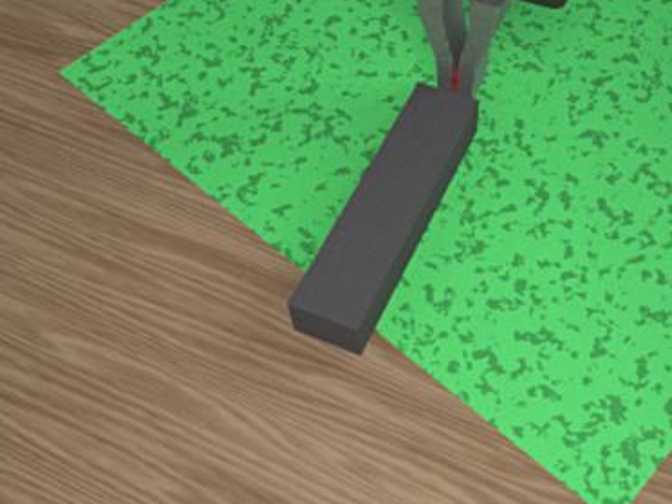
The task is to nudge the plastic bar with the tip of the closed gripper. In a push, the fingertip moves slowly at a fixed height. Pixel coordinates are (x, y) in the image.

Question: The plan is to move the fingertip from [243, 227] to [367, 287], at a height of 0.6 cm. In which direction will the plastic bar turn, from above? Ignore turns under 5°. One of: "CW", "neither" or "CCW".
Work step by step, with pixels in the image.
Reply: In the image, it goes mostly right.
The center of mass is at [391, 209]. Projected to the push's height, it's at [391, 216].
The push's line passes below the center of mass.
Pushing right, below the center of mass, turns it counterclockwise.
Answer: CCW
